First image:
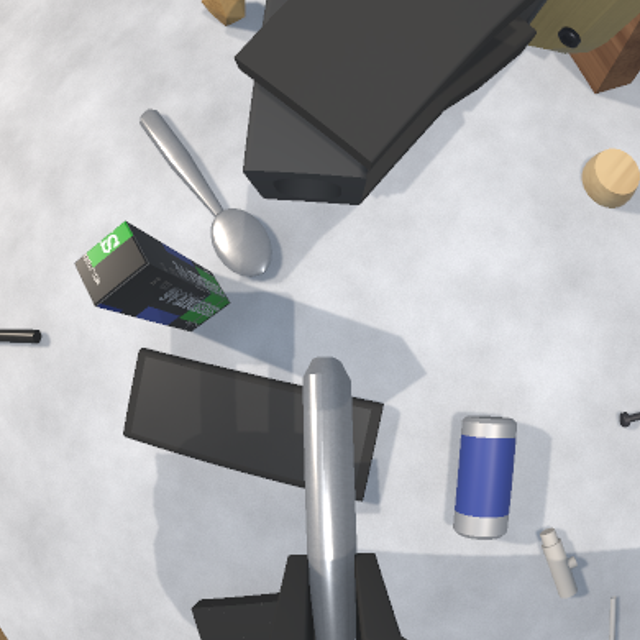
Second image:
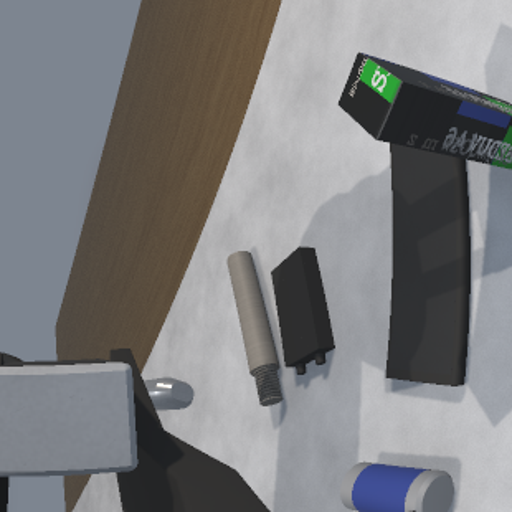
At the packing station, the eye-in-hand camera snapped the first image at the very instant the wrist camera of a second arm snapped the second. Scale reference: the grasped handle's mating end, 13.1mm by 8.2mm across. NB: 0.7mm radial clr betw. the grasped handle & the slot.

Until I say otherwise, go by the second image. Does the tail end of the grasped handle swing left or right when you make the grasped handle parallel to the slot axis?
Right

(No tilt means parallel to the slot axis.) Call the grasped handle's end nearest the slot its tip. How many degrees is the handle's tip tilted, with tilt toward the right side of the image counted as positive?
20°

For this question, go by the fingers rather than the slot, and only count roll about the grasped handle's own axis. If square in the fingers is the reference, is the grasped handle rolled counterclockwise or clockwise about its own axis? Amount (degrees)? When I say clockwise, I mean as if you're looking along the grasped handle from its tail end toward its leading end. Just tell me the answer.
22° counterclockwise

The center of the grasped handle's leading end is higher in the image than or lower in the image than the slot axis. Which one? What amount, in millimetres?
2.6 mm lower

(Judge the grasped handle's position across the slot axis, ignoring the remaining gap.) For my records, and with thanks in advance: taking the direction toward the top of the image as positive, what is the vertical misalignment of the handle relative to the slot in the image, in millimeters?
-2.6 mm

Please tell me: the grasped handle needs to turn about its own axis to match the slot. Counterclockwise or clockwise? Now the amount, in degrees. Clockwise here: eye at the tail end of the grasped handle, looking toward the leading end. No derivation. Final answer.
22° clockwise

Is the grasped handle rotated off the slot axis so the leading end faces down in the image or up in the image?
Up

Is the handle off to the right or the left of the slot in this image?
The right

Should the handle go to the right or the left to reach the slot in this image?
The left
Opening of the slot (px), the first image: (308, 189)
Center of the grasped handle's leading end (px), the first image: (326, 360)
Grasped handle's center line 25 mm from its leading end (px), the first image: (330, 480)
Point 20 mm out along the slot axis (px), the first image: (297, 326)
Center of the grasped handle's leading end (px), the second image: (182, 392)
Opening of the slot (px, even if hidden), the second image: (58, 395)
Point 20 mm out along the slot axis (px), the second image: (58, 389)
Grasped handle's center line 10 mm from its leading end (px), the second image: (163, 394)
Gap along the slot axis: 29.0 mm
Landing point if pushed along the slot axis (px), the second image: (211, 400)
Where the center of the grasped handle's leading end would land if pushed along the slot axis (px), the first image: (337, 223)

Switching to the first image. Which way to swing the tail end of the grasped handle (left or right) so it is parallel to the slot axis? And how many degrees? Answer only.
5° left

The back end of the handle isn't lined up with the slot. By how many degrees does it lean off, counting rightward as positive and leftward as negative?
+5°
